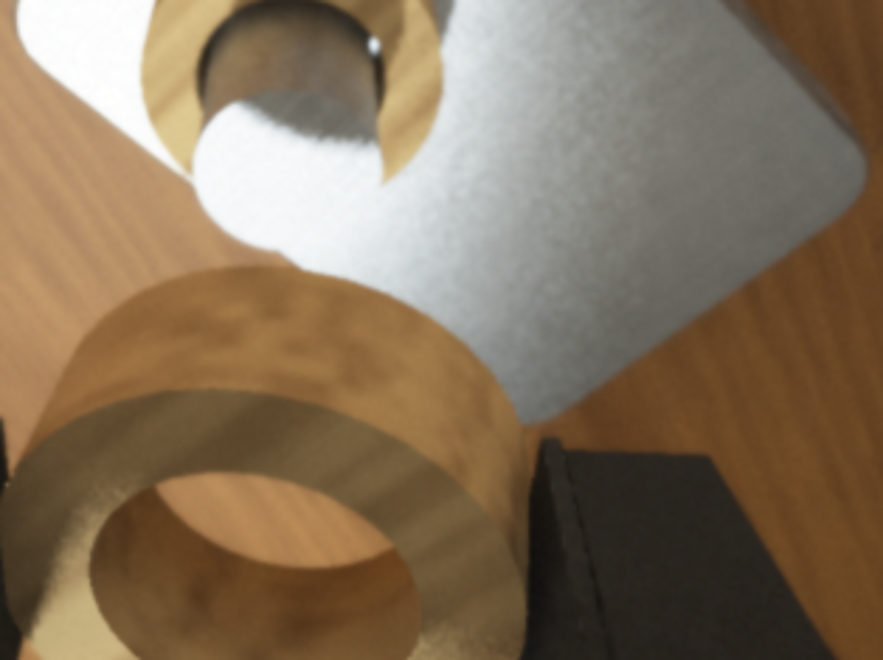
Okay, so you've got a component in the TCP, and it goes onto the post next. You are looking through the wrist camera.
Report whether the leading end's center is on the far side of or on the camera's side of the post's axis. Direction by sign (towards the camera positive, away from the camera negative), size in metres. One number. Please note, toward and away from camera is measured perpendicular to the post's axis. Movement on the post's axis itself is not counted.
0.001
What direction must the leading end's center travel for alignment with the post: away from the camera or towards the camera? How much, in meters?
away, 0.001 m
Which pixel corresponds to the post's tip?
(288, 172)
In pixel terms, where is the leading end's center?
(287, 460)
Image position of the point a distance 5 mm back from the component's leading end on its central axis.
(268, 535)
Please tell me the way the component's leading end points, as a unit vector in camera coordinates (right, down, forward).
[0.16, -0.54, 0.83]
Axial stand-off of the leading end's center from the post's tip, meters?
0.029 m
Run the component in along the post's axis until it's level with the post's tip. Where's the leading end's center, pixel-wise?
(295, 156)
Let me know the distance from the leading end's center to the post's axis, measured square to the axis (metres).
0.001 m
